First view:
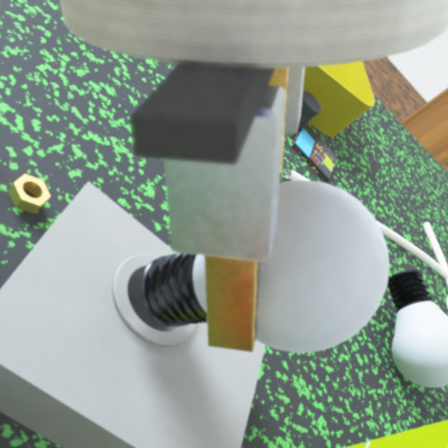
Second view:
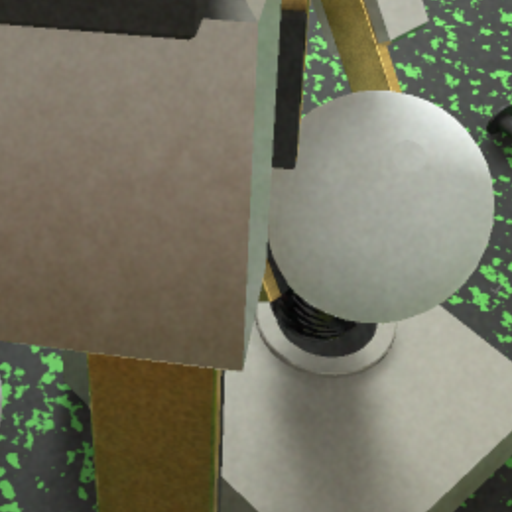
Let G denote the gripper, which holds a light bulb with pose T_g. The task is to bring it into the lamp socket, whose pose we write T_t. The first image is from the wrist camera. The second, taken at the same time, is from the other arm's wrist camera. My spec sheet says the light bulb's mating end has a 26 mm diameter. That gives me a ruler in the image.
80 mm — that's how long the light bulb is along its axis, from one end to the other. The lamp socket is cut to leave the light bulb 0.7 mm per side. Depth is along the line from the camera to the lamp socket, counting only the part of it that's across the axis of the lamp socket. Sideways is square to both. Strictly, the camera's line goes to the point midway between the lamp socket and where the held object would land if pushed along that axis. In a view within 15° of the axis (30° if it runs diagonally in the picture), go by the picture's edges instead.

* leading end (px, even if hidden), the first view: [165, 292]
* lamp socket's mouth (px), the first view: [159, 297]
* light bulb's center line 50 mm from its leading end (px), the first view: [282, 270]
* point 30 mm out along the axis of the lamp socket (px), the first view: [208, 262]
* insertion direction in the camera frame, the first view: [-0.65, 0.42, 0.64]
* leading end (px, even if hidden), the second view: [315, 296]
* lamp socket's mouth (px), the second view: [326, 314]
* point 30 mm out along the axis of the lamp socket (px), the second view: [345, 242]
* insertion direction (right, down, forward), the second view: [-0.05, 0.59, 0.81]
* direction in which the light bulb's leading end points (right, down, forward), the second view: [-0.11, 0.32, 0.94]
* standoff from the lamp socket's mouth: 9.6 mm
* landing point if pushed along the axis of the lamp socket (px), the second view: [309, 318]
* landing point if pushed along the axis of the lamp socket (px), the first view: [151, 302]
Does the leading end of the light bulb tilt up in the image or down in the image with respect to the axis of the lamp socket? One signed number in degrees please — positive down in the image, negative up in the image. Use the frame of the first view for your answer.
-17.4
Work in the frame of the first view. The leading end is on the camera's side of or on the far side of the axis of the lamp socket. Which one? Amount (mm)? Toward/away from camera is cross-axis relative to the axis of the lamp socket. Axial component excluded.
camera's side, 4.8 mm
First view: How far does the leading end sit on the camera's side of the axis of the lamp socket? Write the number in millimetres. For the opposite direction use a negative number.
4.8
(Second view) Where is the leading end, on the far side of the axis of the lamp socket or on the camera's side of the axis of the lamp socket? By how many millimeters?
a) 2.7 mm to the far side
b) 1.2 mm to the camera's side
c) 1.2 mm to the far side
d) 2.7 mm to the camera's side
d
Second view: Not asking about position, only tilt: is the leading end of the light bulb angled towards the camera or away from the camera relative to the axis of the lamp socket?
away
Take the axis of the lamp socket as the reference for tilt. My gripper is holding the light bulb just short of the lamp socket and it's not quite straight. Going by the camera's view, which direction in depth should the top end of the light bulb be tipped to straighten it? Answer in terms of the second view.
Away from the camera
